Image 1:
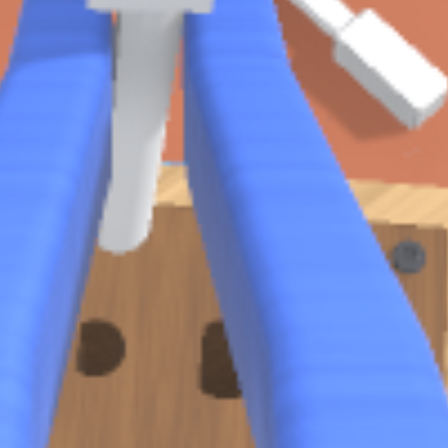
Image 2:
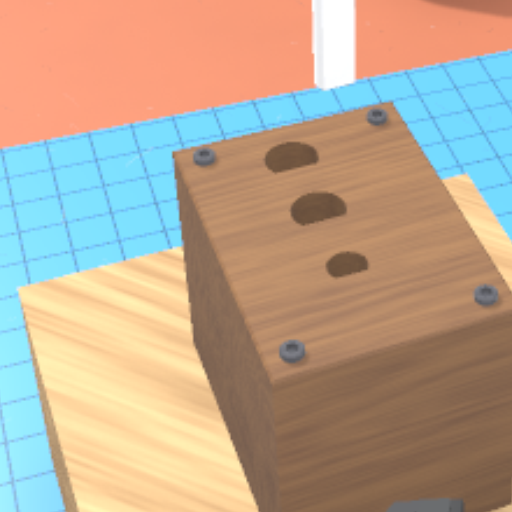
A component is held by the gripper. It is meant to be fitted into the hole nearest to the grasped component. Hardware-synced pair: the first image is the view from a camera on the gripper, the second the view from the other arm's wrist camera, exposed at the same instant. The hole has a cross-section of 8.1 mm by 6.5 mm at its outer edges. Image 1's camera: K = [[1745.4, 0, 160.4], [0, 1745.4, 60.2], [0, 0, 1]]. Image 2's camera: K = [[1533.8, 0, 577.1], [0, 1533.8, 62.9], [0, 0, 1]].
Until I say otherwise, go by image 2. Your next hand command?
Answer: Tilt the component's back end 4° nearer to the camera, pivoting on its tip. Turn it 6° clockwise, as seen from its back end. Shift the component 1.2 mm to the right and 3.4 mm nearer to the camera. Then slide it straight in.
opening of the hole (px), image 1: (95, 347)
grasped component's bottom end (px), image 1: (117, 223)
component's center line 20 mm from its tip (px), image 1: (126, 152)
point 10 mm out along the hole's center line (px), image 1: (93, 321)
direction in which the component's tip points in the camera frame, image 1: [-0.07, 0.45, 0.89]
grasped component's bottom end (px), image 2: (335, 82)
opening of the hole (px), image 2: (347, 265)
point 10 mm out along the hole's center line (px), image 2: (346, 226)
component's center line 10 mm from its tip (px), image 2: (334, 34)
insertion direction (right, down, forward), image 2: [-0.06, 0.82, 0.58]
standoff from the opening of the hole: 41.7 mm
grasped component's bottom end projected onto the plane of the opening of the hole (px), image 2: (340, 253)
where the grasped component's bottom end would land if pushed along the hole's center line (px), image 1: (122, 349)
